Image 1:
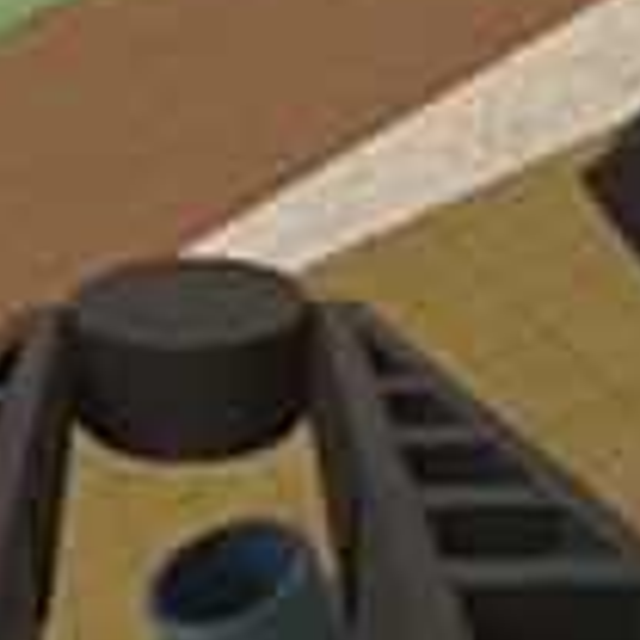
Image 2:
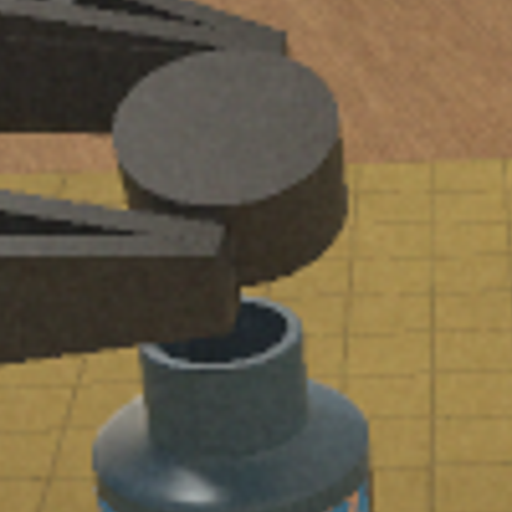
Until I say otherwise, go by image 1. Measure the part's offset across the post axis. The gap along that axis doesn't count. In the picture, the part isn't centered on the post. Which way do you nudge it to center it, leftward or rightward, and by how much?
Leftward, 3.6 mm

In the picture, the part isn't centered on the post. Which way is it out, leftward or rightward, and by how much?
Rightward, 3.6 mm

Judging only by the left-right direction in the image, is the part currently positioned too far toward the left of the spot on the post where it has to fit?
No

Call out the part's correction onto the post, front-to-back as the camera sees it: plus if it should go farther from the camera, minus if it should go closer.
-3.7 mm

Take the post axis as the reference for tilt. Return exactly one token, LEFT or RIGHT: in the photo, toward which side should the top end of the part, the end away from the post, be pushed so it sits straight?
LEFT
